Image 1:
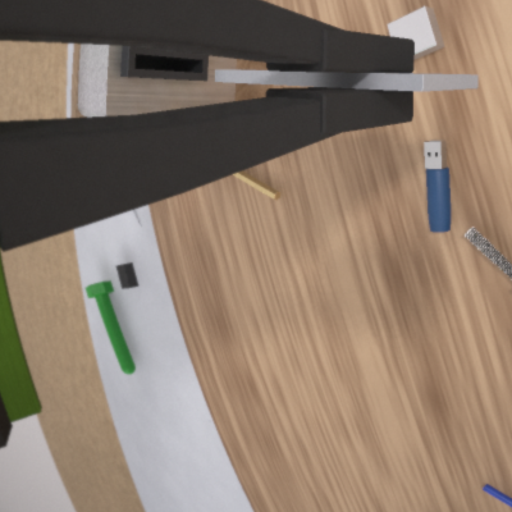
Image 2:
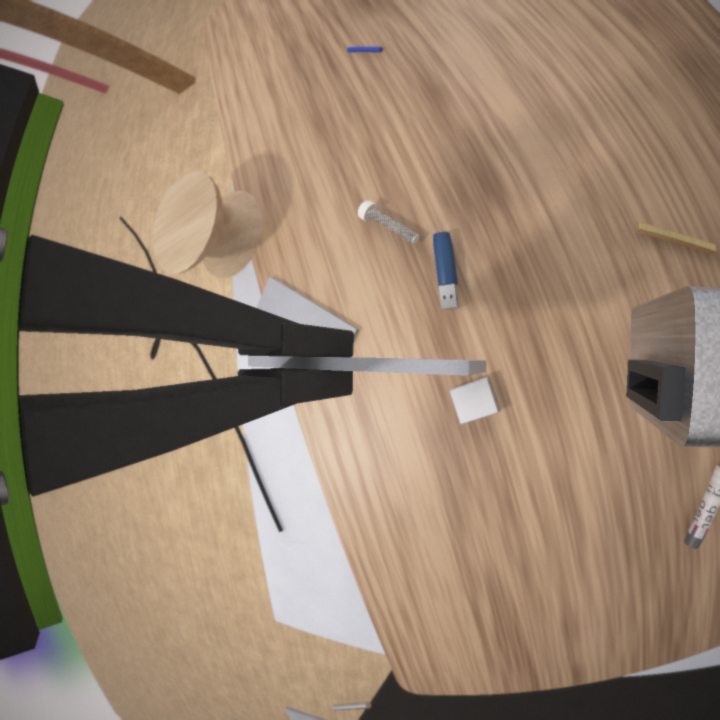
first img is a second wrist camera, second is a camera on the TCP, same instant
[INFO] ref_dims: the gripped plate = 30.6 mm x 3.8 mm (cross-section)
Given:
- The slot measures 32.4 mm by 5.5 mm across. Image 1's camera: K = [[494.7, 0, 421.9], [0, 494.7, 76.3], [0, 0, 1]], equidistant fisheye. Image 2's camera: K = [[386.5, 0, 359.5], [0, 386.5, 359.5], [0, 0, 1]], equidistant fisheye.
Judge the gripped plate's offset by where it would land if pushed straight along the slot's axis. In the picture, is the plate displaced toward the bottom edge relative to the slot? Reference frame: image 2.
No
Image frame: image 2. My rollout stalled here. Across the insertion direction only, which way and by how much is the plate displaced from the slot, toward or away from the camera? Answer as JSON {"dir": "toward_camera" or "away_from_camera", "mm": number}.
{"dir": "away_from_camera", "mm": 2.9}
